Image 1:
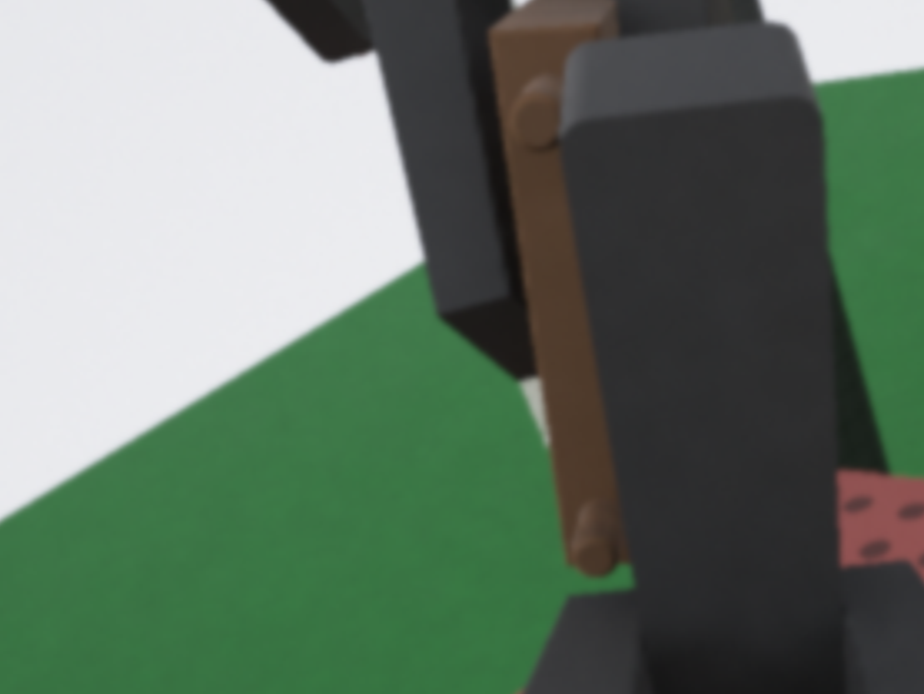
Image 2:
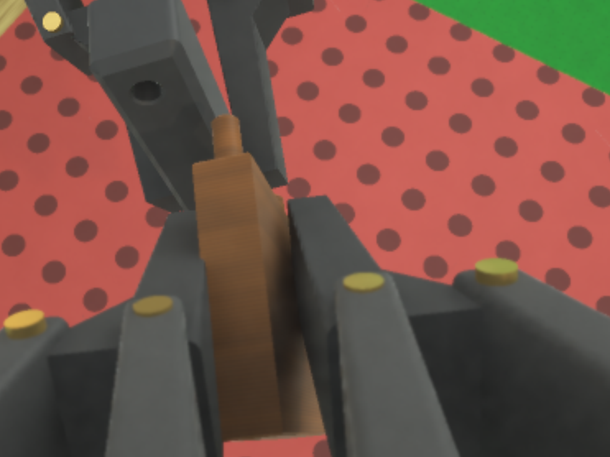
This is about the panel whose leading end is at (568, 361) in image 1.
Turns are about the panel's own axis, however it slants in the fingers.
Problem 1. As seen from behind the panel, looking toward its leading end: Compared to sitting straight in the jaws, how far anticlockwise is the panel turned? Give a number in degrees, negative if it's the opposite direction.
11
